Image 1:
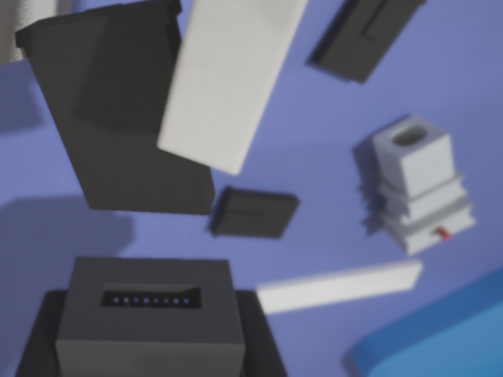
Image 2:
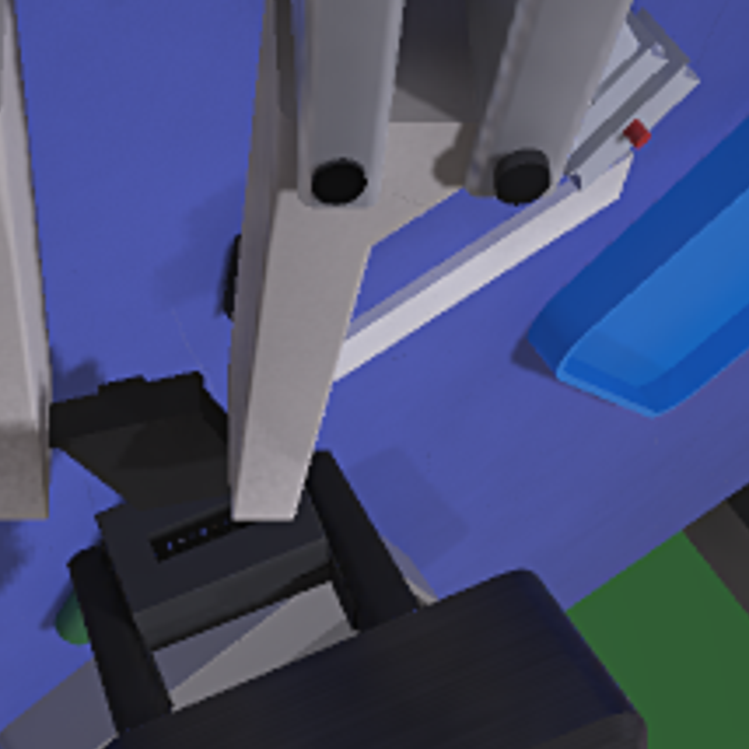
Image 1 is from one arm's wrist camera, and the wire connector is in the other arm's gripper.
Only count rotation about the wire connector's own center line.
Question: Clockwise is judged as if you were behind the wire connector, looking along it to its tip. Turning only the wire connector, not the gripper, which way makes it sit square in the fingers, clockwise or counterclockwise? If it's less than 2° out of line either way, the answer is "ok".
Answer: Clockwise

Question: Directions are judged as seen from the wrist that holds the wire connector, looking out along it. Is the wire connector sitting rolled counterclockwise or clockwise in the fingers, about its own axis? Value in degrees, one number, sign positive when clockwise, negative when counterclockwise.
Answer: -2.7

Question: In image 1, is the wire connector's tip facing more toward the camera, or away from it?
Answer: Away

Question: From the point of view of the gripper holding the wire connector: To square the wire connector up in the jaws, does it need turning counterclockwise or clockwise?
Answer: Clockwise

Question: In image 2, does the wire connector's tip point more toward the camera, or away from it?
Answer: Away
